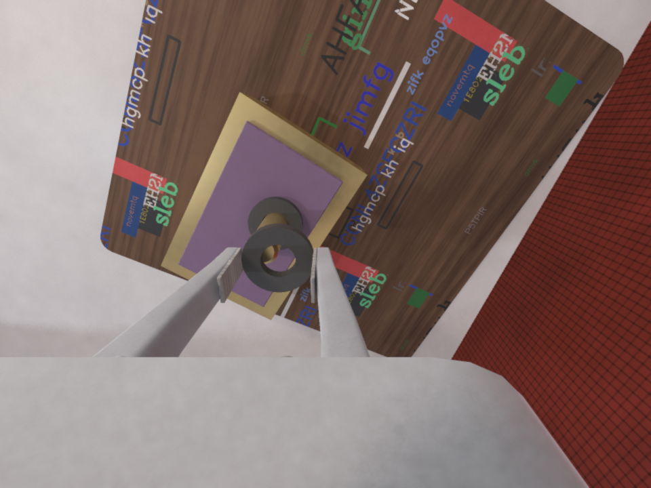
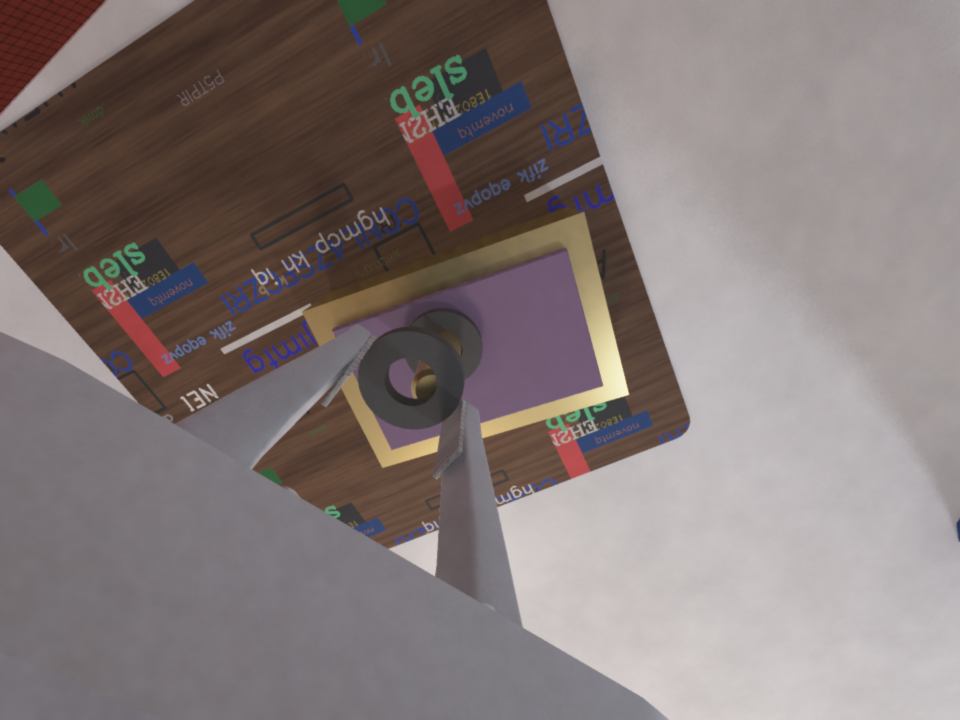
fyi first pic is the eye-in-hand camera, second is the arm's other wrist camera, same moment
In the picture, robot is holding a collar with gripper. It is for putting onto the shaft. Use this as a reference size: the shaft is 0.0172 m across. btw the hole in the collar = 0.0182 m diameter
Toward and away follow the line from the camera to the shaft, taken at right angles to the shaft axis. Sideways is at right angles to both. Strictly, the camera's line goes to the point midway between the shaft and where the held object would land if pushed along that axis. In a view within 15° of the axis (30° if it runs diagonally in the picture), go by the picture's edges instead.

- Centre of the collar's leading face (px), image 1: (279, 256)
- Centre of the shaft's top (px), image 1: (261, 251)
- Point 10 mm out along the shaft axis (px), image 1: (257, 259)
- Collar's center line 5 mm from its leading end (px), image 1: (278, 260)
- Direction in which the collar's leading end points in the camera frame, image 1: [-0.05, -0.37, 0.93]
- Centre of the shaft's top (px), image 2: (433, 391)
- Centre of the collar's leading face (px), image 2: (413, 375)
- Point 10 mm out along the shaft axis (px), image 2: (430, 403)
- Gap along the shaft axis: 2.5 mm
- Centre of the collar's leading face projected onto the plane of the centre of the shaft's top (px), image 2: (414, 372)
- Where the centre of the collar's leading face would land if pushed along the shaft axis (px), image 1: (280, 254)
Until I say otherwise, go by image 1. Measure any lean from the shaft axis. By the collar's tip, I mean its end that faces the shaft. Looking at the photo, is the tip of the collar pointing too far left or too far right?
It's pointing too far left.
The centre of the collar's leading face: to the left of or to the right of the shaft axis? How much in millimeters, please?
9.6 mm right
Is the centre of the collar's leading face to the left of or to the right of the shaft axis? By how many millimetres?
9.6 mm right
